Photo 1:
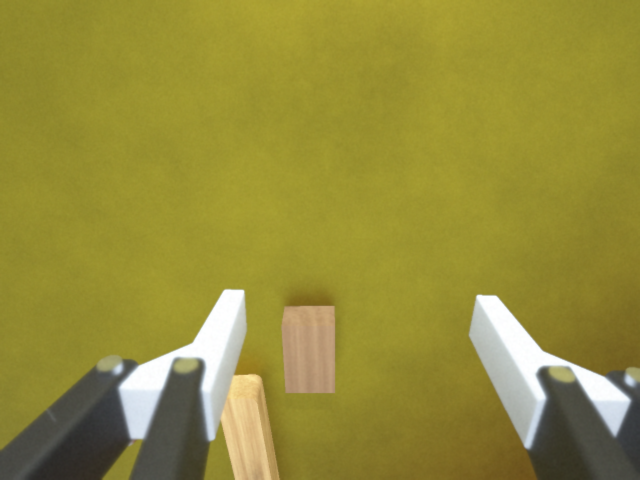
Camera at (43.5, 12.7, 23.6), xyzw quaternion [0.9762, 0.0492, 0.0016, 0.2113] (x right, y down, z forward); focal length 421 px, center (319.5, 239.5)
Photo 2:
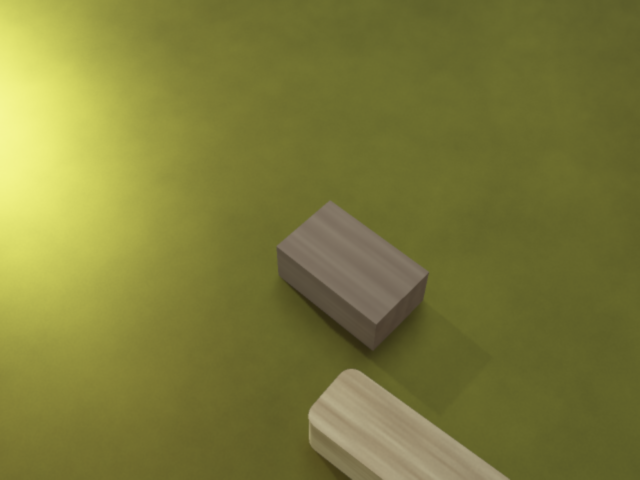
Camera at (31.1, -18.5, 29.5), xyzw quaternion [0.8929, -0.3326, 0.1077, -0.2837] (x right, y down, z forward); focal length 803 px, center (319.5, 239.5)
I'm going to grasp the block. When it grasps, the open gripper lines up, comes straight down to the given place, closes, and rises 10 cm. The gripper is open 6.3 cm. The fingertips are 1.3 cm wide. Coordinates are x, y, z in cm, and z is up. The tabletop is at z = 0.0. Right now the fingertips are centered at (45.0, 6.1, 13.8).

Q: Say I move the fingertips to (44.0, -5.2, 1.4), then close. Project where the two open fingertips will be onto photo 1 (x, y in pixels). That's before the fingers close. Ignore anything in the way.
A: (258, 347) and (354, 349)

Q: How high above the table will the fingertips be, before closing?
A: 1.4 cm

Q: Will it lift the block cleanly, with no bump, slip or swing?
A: Yes

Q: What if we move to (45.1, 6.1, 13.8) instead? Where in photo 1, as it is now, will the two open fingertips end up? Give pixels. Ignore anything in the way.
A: (247, 311) and (474, 316)

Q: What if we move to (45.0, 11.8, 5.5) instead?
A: (285, 75) and (443, 78)
